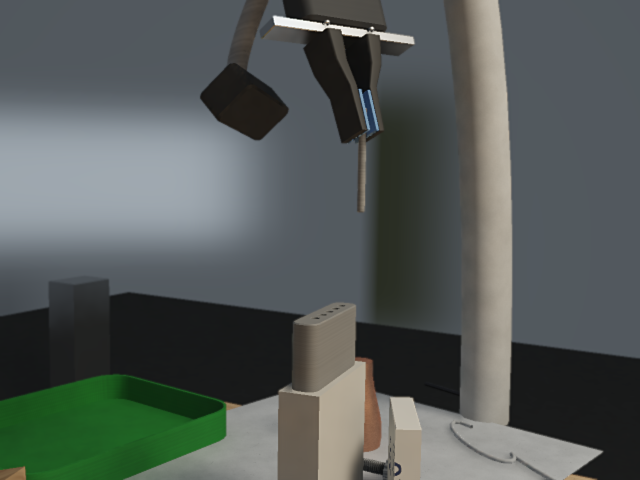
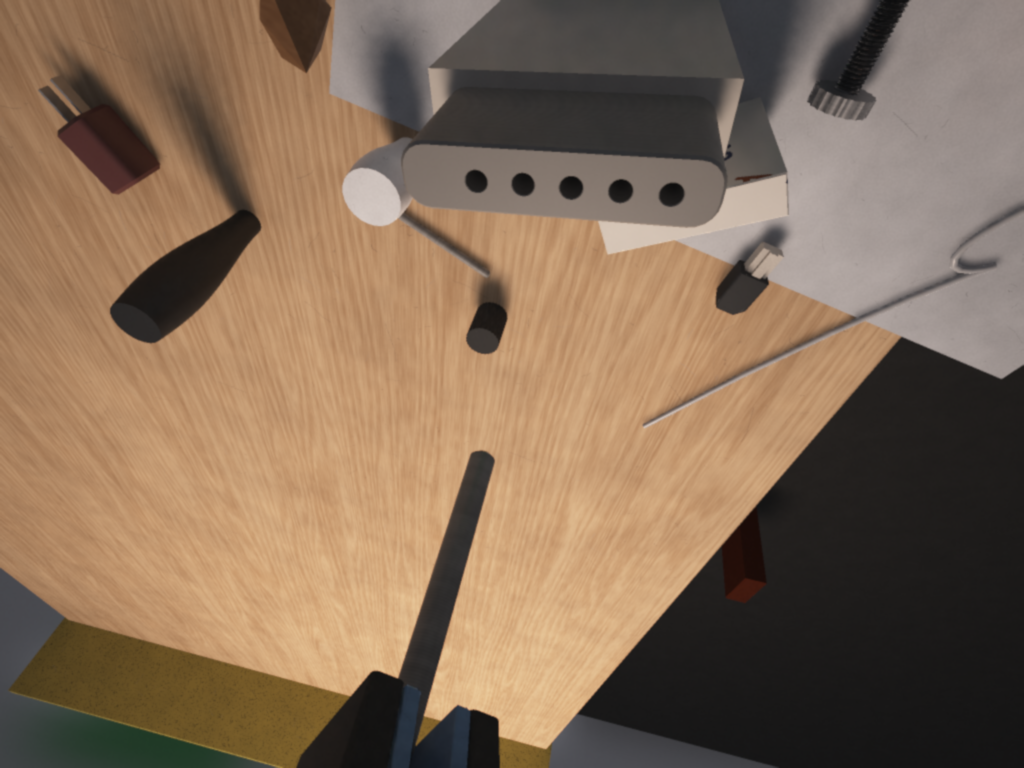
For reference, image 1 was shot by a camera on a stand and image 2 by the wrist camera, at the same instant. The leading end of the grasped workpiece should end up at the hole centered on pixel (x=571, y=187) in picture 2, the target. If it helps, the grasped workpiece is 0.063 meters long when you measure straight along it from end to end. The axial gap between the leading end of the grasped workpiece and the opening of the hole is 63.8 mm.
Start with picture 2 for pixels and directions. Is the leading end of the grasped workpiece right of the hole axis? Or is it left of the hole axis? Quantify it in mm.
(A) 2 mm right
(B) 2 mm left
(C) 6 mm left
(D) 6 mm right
B

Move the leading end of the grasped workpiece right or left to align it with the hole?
Right

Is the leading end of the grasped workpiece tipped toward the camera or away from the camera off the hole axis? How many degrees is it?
0 degrees

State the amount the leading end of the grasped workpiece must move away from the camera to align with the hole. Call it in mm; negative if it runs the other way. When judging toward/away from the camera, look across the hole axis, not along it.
-23

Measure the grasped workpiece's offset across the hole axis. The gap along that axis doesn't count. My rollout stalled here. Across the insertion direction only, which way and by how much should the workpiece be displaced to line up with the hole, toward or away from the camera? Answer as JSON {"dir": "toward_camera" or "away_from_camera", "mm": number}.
{"dir": "toward_camera", "mm": 23}
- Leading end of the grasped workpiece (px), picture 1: (360, 212)
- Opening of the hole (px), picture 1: (328, 311)
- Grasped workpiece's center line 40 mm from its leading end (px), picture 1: (362, 145)
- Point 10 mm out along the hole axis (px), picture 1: (329, 295)
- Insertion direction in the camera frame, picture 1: [-0.02, 1.00, 0.10]
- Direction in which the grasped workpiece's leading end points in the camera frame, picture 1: [-0.02, 1.00, 0.10]
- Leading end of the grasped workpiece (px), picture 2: (483, 455)
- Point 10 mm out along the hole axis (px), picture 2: (565, 207)
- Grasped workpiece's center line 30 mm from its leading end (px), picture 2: (434, 618)
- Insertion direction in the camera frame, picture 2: [0.20, -0.69, 0.69]
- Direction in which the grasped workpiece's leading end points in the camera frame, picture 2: [0.20, -0.69, 0.69]
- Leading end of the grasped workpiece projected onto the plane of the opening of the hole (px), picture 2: (540, 266)
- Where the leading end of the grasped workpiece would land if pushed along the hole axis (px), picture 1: (358, 316)
